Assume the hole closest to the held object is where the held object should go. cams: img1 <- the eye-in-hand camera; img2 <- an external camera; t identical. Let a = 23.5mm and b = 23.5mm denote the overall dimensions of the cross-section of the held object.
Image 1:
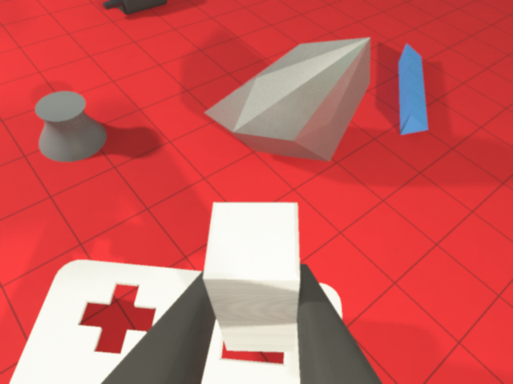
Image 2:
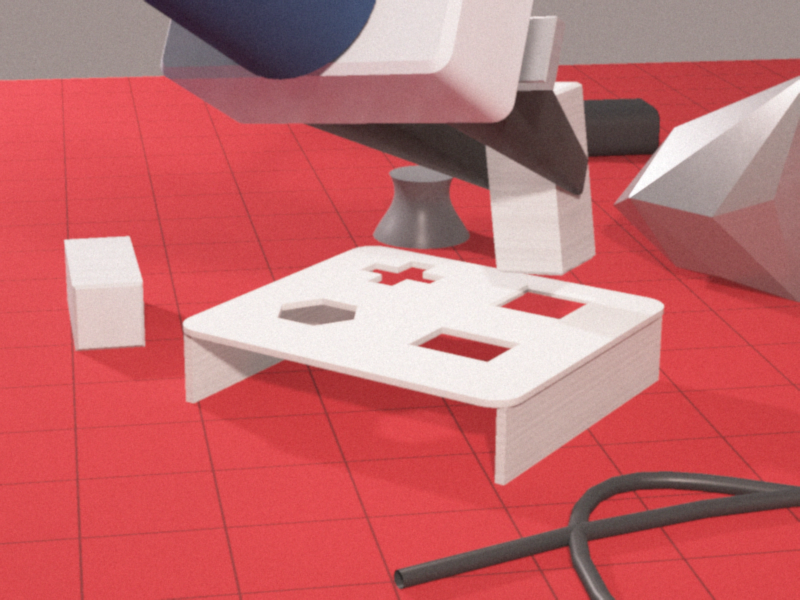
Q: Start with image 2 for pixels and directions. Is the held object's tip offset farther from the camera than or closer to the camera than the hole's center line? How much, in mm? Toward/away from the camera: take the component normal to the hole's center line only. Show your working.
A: Image 2: leading end at (546, 265), hole at (543, 301)
Image 1: leading end at (261, 319), hole at (255, 328)
Let g be the gap along the axis, d the offset away from image 2's camera, and s the offset to the right in image 2
s ≈ 0.9 mm
In image 2 it looks 11.6 mm out along the axis: 0.95 g + 0.31 d = 11.6
In image 1 it looks 3.7 mm out along the axis: 0.34 g + 0.75 d + 0.56 s = 3.7
Solving: g = 12.7 mm, d = -1.5 mm
Answer: 1.5 mm closer
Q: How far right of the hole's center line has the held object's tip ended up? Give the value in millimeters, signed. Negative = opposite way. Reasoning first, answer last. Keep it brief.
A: Leading end at (546, 265), hole at (543, 301)
Gap along the axis ≈ 12.8 mm
Pushed straight in, it lands at (545, 303)
Its miss has a component of 2.6 px right
Scale that way ≈ 3.08 px/mm
Offset = 2.6 / 3.08 = 0.8 mm
Answer: 0.8
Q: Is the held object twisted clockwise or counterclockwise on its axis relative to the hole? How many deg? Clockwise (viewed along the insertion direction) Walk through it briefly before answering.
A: Across its leading end, its midline runs from (517, 264) to (576, 266)
Matched to the hole, that would run from (518, 264) to (576, 267)
So it's rolled about 1° counterclockwise
Answer: 1° counterclockwise
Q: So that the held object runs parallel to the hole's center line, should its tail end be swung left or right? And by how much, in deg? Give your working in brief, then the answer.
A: Leading end at (546, 265)
20 mm back along its center line: (541, 205)
If it were straight, that would be at (548, 205)
The difference has a component of 7.3 px left
At about 3.14 px/mm, that's 7.3 / 3.14 = 2.3 mm
Its tail end leans asin(2.3 / 20) = 7° that way, so its leading end points right
Answer: 7° right
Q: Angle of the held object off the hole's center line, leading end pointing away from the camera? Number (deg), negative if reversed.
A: -3
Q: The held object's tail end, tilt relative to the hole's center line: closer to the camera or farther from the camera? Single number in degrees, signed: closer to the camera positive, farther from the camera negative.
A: -3
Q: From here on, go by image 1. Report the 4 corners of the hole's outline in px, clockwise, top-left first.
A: (228, 297), (285, 303), (284, 363), (221, 357)
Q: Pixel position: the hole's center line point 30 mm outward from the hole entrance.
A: (261, 297)
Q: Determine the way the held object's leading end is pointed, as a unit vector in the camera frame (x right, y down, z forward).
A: [0.05, 0.63, 0.78]
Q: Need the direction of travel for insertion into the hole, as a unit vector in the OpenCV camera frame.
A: [-0.08, 0.63, 0.78]
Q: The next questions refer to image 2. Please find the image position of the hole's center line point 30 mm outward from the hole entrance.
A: (546, 212)
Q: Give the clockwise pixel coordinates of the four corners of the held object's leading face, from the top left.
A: (502, 272), (532, 256), (591, 258), (561, 275)
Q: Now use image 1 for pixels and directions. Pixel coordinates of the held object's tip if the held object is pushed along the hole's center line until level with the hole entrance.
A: (258, 331)
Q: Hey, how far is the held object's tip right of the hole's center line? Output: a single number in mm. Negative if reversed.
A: 1.6
